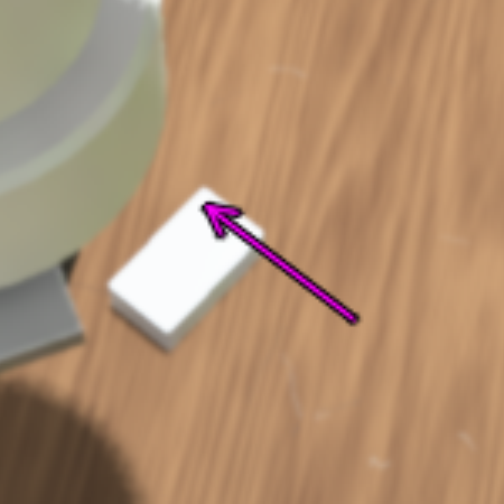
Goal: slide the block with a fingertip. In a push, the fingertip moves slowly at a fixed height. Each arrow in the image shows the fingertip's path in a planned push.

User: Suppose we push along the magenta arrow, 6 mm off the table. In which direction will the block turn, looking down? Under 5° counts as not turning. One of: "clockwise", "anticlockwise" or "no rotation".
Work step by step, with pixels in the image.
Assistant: The push goes from [353, 318] to [208, 207].
In the image, it goes mostly left.
The center of mass is at [187, 269].
The push's line passes above the center of mass.
Pushing left, above the center of mass, turns it counterclockwise.
Answer: anticlockwise
